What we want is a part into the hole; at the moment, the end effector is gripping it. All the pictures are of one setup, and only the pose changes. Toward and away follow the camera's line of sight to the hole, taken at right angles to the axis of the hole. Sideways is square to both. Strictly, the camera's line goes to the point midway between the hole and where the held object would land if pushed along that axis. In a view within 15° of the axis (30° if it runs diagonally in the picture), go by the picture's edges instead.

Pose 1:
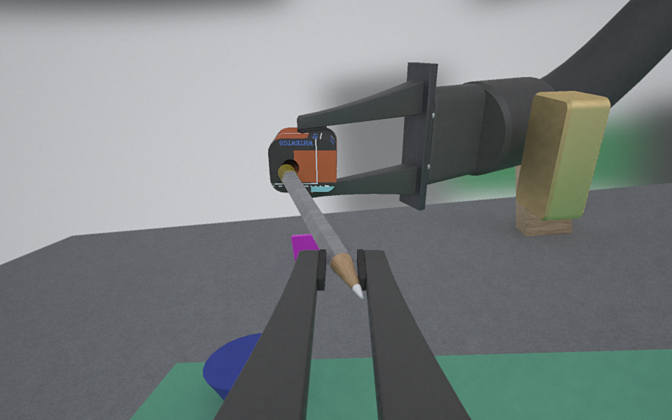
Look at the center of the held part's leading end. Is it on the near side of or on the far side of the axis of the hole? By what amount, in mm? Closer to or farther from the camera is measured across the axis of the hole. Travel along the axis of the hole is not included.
1.7 mm to the far side

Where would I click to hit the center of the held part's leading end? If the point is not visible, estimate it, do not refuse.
(285, 171)

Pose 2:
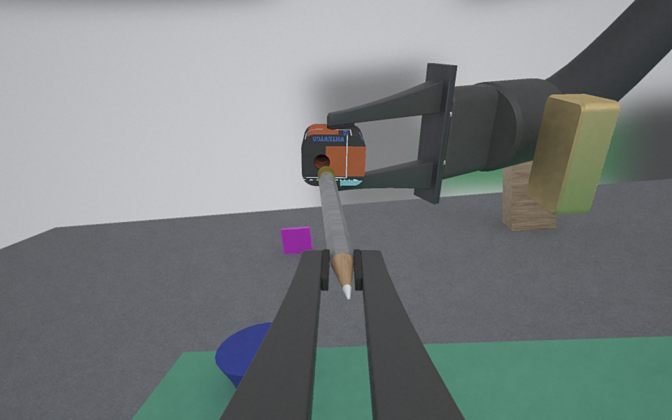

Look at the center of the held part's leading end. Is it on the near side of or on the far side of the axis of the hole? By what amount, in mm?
2.1 mm to the far side

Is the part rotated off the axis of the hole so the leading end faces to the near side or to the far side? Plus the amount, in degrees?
1° to the far side

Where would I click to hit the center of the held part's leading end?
(325, 173)

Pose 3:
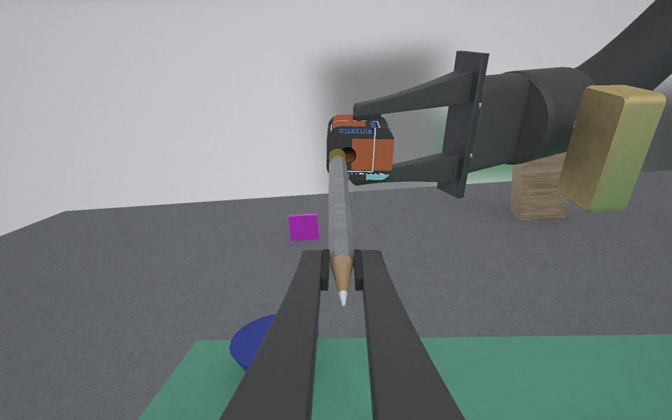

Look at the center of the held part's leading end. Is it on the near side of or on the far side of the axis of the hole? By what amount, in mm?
1.8 mm to the near side

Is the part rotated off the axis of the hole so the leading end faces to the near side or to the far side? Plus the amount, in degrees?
4° to the near side

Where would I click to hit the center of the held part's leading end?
(337, 155)

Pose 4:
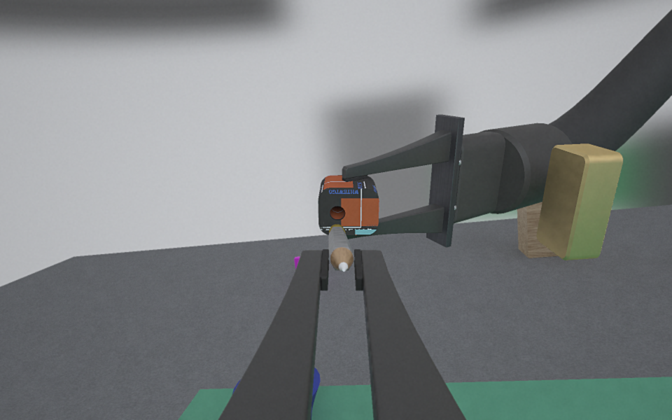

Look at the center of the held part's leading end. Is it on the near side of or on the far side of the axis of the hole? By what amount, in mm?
4.2 mm to the far side

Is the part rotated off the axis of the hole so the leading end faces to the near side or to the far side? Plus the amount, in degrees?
18° to the far side

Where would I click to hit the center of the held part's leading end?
(336, 231)
